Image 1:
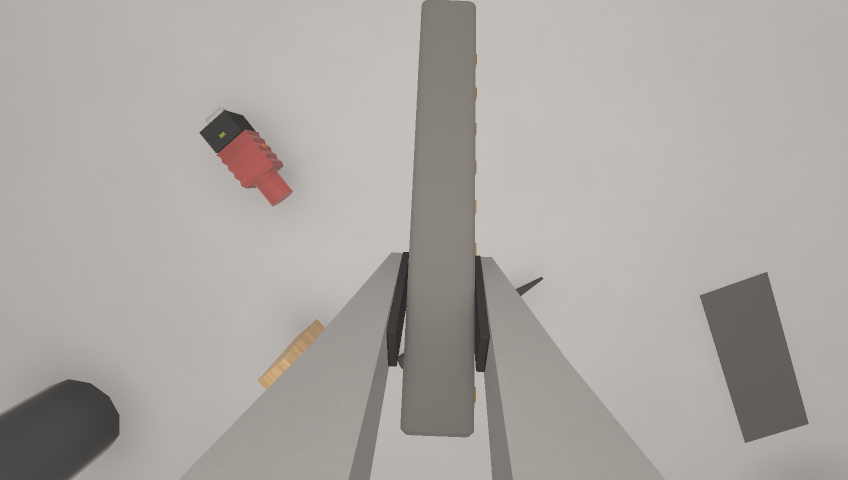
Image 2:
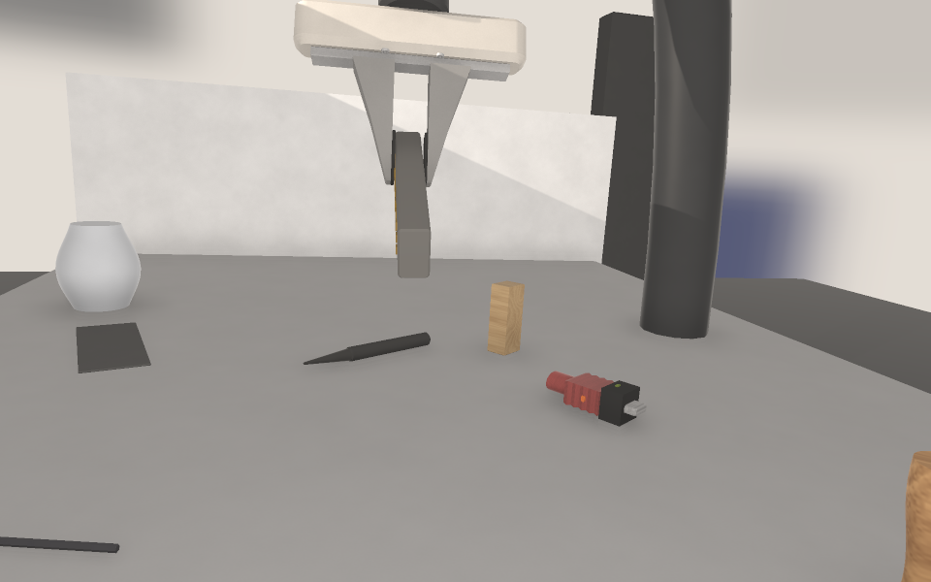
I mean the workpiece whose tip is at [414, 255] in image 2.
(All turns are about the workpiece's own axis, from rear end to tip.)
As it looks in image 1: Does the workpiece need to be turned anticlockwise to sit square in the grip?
yes
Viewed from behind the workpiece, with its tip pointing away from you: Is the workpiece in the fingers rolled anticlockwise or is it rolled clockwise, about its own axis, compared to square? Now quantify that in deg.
clockwise, 3°
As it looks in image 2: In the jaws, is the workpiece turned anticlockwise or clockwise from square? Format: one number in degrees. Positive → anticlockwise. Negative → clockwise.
3
